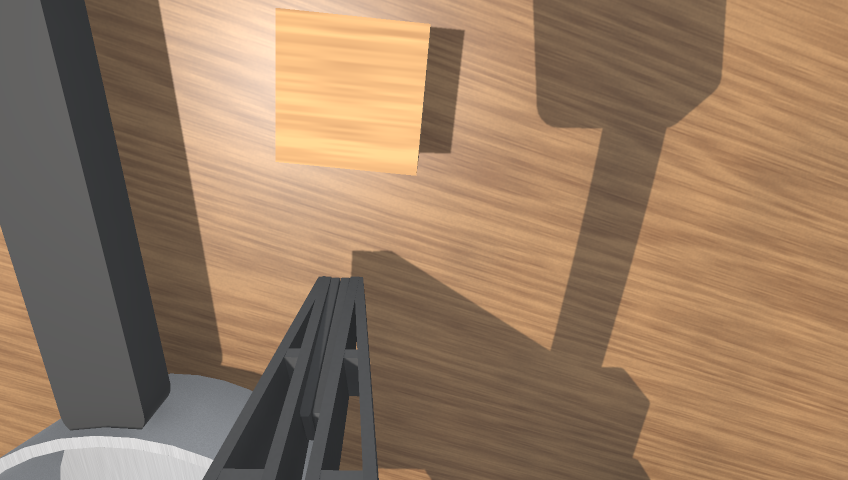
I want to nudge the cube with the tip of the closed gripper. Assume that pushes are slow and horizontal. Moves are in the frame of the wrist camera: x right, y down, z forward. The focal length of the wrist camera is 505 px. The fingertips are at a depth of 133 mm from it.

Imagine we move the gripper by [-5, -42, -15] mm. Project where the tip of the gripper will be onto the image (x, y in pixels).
[309, 116]

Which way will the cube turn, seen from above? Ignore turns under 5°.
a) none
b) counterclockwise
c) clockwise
c

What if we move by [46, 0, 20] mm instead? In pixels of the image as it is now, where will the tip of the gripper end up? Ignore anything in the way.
[504, 283]
